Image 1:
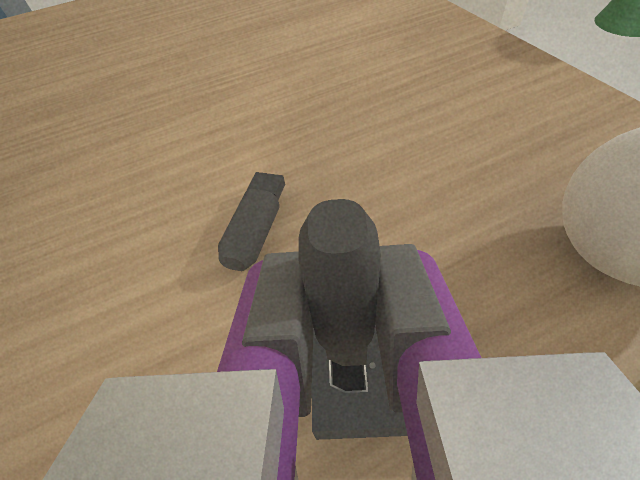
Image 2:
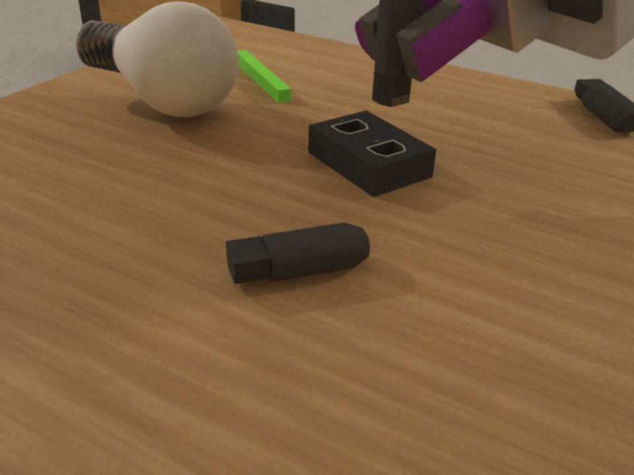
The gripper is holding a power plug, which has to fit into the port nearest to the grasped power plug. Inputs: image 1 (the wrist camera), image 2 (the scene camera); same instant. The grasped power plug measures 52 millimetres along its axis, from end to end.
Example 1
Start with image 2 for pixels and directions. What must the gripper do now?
It's lined up and straight, so push it straight in.
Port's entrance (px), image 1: (347, 367)
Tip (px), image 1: (345, 340)
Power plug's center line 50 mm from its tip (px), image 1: (337, 230)
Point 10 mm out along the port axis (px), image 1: (346, 356)
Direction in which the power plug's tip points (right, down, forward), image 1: [0.08, 0.60, 0.80]
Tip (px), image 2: (392, 101)
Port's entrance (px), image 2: (388, 148)
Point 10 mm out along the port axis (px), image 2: (389, 128)
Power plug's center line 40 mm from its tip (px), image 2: (401, 7)
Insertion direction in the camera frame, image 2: [-0.02, 0.83, 0.56]
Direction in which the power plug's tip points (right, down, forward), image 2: [-0.02, 0.83, 0.56]
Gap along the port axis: 23.1 mm
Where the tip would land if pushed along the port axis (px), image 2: (388, 148)
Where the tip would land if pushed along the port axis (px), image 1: (347, 366)
